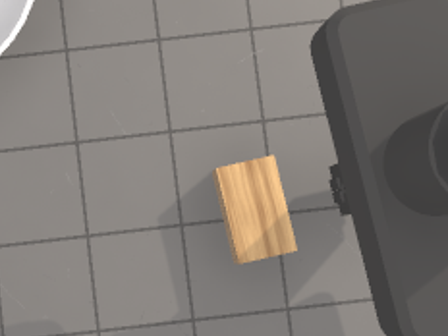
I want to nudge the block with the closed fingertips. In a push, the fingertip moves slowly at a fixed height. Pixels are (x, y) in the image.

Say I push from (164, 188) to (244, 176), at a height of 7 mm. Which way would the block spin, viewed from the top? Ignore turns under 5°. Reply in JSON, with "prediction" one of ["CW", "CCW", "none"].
{"prediction": "CW"}
